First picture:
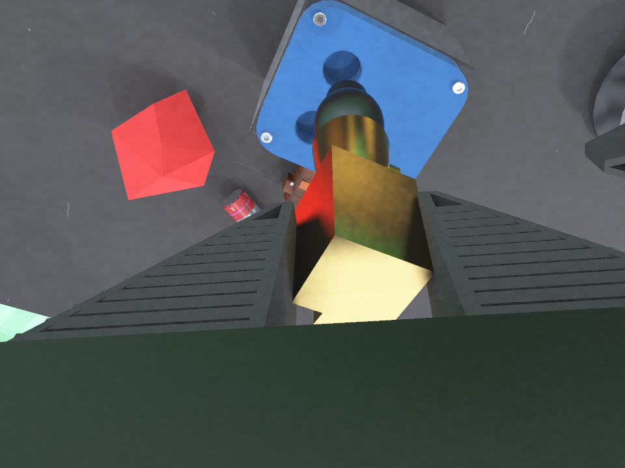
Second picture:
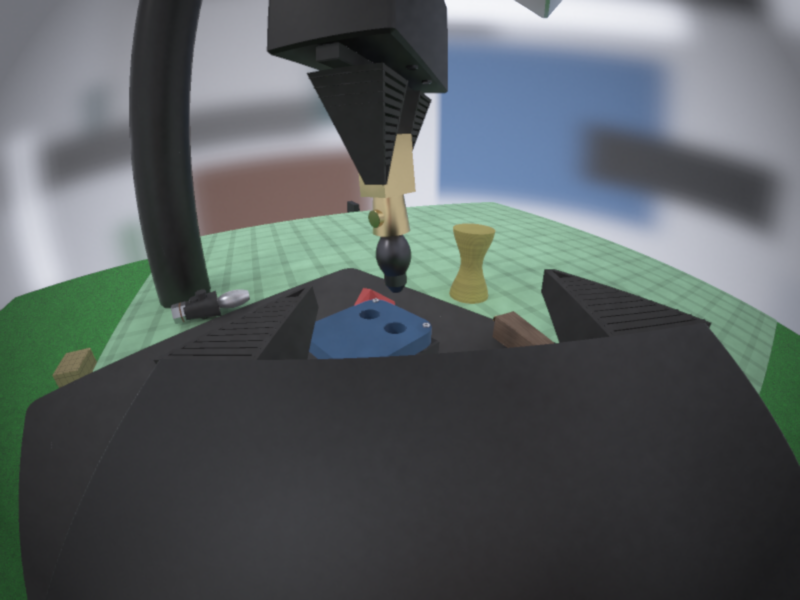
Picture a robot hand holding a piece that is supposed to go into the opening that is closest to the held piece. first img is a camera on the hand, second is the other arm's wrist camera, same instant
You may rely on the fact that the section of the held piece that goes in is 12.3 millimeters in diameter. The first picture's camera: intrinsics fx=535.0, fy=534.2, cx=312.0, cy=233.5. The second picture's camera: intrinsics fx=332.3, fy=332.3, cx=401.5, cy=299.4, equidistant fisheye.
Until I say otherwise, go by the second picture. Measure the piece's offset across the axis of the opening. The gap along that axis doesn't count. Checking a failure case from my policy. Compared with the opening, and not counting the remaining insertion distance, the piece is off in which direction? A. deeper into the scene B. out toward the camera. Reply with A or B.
B
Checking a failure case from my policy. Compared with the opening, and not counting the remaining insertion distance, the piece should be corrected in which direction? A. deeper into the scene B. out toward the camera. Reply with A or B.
A
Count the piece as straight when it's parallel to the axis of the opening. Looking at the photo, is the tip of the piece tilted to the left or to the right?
To the right.
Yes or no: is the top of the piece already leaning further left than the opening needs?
yes
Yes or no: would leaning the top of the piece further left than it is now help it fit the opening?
no
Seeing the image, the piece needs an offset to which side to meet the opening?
The left
